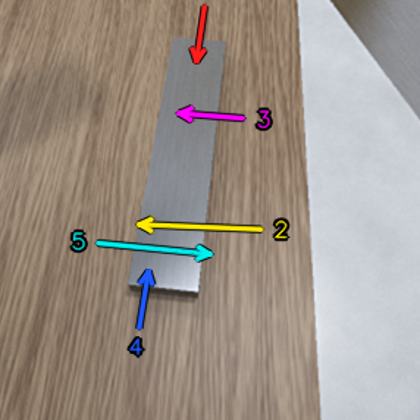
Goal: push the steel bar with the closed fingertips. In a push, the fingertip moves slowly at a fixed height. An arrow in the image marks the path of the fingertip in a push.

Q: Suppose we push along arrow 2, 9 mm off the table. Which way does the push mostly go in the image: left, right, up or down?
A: left

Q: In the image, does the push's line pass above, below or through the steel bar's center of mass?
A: Below it

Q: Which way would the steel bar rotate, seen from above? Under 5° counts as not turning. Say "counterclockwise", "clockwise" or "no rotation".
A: clockwise
